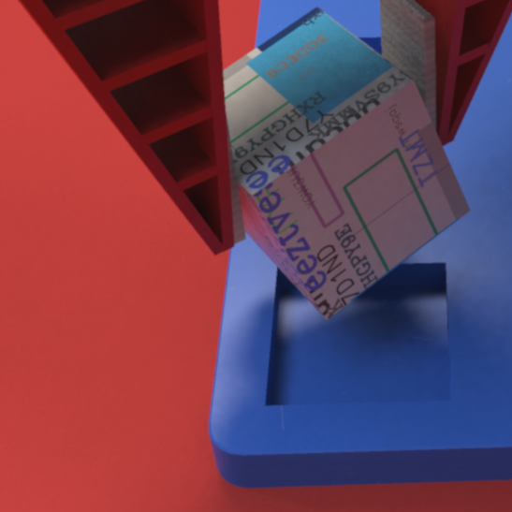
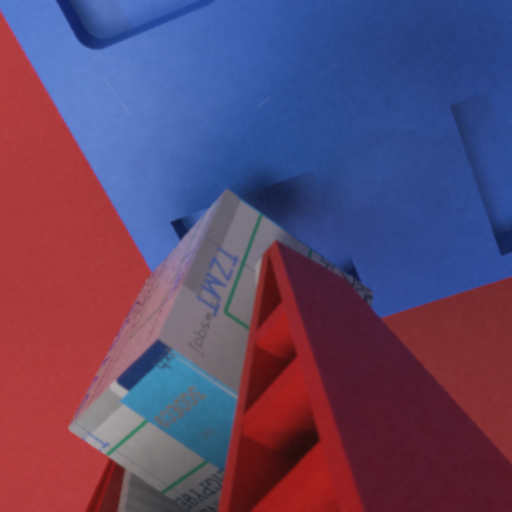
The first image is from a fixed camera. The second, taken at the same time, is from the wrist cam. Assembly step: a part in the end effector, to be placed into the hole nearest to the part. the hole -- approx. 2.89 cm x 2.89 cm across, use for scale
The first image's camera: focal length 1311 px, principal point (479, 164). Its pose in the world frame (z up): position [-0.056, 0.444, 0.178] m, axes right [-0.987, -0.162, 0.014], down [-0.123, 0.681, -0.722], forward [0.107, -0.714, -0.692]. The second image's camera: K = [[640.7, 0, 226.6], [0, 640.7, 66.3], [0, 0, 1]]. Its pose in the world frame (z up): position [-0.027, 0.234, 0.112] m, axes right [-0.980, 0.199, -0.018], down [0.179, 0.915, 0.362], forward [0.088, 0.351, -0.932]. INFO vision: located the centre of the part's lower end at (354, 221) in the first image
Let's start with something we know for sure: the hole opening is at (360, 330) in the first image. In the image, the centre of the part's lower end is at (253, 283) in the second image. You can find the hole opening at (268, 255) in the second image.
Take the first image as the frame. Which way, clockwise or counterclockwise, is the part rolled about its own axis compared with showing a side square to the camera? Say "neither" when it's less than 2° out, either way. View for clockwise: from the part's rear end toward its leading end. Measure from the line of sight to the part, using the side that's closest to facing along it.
Counterclockwise
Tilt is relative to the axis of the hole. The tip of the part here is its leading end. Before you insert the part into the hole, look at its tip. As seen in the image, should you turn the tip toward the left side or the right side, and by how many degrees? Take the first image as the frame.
The left side, 17 degrees
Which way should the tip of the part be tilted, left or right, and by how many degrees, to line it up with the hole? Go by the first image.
Left, 17 degrees
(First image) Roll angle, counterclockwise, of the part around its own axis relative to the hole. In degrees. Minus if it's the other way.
+34
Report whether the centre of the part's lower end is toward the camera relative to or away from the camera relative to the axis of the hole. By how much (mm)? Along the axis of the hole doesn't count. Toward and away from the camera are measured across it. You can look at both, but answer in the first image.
Away, 8.3 mm
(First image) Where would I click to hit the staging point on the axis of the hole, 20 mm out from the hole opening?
(353, 247)
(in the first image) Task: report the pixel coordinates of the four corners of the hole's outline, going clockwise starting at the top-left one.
(277, 266), (445, 262), (451, 400), (265, 405)
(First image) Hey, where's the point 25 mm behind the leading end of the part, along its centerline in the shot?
(295, 111)
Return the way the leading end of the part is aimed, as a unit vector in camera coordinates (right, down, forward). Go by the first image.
[0.28, 0.68, 0.68]
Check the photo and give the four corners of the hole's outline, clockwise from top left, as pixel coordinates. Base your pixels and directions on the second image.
(169, 221), (312, 170), (364, 287), (230, 331)
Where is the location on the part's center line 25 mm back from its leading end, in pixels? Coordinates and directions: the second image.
(205, 423)
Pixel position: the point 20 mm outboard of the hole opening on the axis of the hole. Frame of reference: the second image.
(274, 332)
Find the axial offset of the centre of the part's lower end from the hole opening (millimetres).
17.1 mm
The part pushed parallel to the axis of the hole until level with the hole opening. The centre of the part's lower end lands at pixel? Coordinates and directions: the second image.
(251, 222)
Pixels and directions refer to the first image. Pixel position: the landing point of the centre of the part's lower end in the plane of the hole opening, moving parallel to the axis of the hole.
(359, 291)
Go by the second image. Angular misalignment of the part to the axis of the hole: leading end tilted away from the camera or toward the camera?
Toward
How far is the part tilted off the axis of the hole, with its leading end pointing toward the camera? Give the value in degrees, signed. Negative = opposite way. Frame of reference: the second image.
+6
